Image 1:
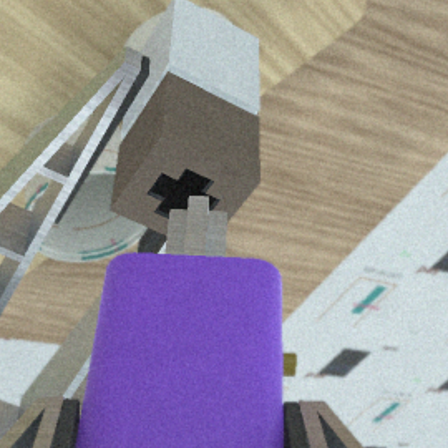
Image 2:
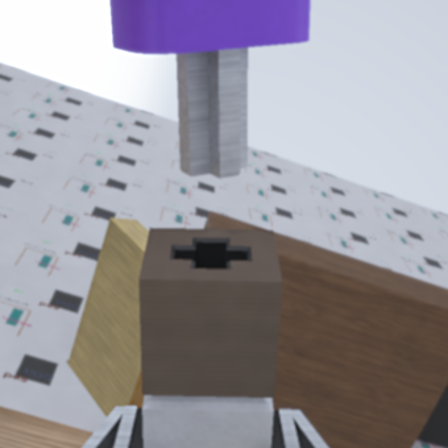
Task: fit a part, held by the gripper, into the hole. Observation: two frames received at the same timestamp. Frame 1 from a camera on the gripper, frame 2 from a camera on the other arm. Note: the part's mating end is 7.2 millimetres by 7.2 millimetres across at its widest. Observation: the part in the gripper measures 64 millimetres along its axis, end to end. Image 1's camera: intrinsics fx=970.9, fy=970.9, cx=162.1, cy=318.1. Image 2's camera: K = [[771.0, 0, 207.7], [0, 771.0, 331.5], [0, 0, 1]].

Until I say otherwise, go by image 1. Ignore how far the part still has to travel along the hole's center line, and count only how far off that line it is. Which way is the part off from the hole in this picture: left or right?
right

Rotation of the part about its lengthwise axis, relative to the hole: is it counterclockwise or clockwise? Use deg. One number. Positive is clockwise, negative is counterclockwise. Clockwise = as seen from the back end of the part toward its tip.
-29

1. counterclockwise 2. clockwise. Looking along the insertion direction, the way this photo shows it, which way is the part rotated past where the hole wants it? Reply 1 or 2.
1

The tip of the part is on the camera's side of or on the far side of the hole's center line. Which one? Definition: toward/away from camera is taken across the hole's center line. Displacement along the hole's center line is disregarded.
Camera's side

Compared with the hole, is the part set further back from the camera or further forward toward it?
Further forward

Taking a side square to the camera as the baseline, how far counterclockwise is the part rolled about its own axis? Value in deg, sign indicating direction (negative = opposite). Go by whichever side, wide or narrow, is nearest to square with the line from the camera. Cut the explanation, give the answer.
2

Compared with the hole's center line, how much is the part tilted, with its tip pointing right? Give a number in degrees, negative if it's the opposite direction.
1

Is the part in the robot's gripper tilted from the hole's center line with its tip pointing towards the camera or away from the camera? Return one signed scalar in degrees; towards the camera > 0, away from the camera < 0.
-3

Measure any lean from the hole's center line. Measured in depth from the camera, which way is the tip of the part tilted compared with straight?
Away from the camera

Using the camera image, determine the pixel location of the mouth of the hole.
[183, 197]

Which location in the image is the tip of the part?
[198, 217]

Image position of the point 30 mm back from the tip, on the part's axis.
[184, 401]

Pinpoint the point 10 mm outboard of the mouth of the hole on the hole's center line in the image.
[179, 249]

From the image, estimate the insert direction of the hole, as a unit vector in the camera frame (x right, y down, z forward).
[0.06, -0.74, 0.67]

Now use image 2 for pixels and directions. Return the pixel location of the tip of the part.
[214, 170]

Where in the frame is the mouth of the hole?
[211, 252]

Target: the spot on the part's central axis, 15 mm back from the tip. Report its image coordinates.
[211, 25]

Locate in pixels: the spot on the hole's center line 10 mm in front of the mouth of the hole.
[212, 164]

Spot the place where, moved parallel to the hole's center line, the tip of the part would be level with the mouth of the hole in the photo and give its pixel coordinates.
[212, 238]

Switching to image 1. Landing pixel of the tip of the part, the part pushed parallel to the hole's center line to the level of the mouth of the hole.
[200, 175]
